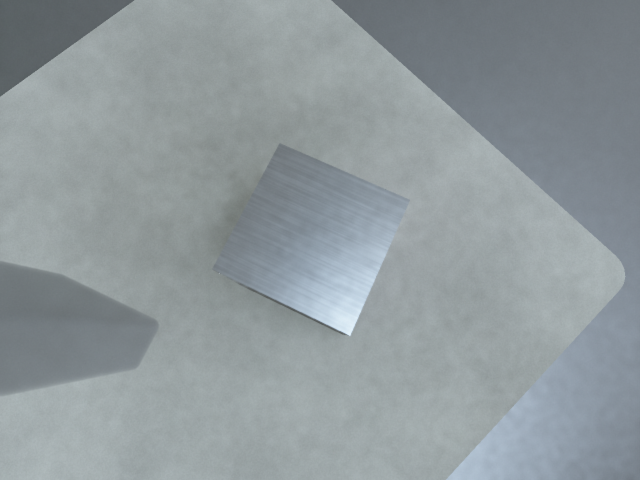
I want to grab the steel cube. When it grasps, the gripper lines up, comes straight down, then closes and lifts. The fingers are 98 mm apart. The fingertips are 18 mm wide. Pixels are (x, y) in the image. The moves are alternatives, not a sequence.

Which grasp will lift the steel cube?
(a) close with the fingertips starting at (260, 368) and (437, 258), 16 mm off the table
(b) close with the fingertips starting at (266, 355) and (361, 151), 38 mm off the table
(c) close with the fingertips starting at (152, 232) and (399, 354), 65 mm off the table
(b)

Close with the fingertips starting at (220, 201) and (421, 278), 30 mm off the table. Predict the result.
It's held firmly, and lifts cleanly.

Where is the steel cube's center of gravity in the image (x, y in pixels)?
(314, 248)

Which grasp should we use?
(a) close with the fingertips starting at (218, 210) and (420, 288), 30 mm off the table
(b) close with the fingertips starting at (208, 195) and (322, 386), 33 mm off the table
(a)

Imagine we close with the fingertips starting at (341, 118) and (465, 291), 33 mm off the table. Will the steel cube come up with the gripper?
No.

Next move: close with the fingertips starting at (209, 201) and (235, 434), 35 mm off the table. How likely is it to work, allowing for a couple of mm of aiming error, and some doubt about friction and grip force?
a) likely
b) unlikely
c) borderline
b

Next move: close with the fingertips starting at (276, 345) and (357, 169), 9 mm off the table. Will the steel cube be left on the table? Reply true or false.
false

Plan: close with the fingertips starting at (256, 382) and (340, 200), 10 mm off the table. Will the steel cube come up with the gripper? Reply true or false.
true

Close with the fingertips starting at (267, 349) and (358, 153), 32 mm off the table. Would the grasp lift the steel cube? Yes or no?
Yes
